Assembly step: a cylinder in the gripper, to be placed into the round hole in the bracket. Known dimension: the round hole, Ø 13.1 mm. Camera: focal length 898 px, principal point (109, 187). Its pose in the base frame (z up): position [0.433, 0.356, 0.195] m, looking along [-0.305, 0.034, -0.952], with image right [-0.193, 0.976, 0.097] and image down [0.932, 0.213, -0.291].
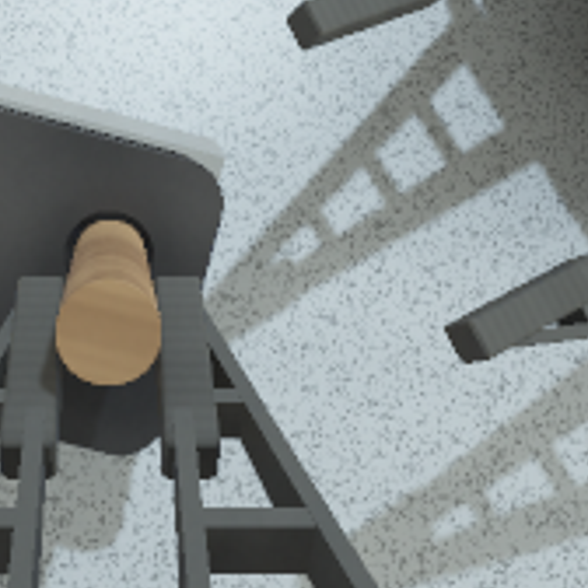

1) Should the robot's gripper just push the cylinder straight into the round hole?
Yes. It's lined up and straight, so push it straight in.
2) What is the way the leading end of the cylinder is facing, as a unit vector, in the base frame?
[-0.39, 0.02, -0.92]
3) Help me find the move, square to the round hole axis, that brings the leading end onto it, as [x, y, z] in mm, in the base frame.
[0.2, -0.1, -0.1]
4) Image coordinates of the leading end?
(109, 254)
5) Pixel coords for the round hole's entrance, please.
(109, 255)
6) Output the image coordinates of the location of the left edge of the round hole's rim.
(72, 255)
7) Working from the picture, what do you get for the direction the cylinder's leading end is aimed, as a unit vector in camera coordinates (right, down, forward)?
[0.00, -0.09, 1.00]
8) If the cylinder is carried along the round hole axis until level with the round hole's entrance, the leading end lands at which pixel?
(109, 254)
